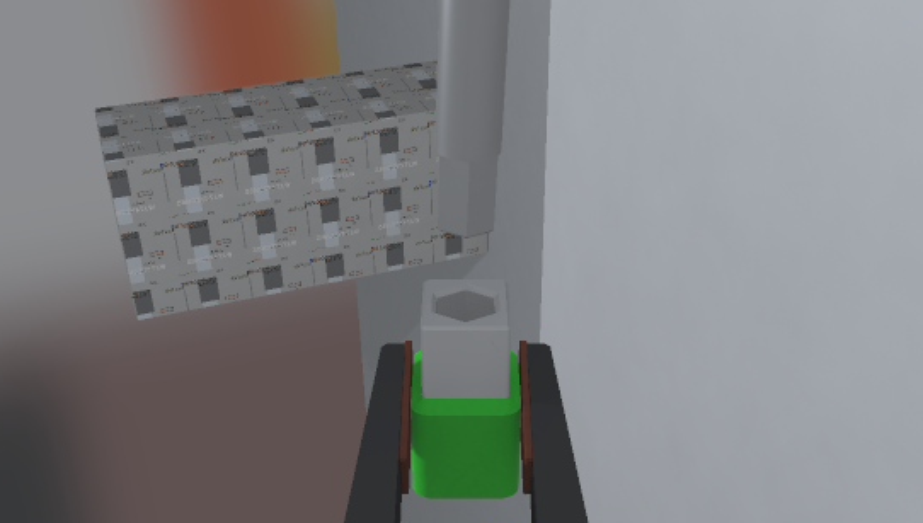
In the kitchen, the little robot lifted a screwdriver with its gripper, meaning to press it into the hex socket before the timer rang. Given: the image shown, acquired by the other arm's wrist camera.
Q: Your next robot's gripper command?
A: Swing the screwdriver's rear end 2° left, pivoting on its tip. Move the screwdriver 1.8 mm toward the camera. Then push it straight in.
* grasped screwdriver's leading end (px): (465, 225)
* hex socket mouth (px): (465, 302)
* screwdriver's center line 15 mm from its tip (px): (470, 108)
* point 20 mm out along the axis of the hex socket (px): (465, 151)
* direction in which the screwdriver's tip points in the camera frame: [-0.03, 0.87, 0.50]
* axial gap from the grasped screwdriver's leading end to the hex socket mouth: 9.6 mm
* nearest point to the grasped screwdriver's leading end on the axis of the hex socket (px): (465, 232)
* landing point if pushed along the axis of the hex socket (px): (465, 294)
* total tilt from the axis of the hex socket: 2°
